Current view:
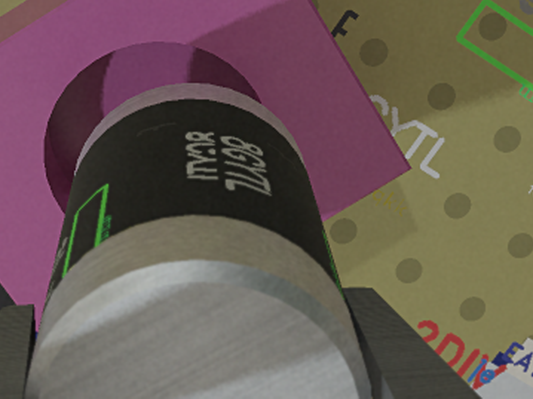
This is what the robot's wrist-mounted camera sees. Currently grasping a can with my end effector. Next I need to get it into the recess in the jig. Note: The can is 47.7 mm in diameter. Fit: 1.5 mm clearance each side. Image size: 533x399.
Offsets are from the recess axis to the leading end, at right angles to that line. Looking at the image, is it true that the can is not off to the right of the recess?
No
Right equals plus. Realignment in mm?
-5.1 mm
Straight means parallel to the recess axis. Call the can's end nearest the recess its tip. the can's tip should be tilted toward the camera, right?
no
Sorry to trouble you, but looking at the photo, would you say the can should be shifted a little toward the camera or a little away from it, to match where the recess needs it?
toward
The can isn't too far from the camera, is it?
Yes, it is.
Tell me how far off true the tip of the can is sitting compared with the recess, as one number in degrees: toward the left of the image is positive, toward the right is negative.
-4°
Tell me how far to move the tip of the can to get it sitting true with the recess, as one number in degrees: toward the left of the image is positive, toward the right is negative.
4°
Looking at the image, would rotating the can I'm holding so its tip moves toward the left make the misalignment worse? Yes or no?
No
